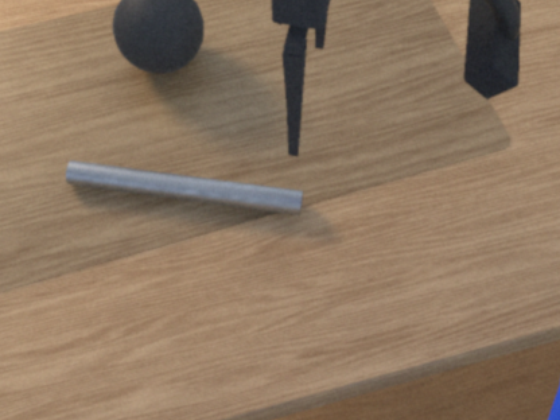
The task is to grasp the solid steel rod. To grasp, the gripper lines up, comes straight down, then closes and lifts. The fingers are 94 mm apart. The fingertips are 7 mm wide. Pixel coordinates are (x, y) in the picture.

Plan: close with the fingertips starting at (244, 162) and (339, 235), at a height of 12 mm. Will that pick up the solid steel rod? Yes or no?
No
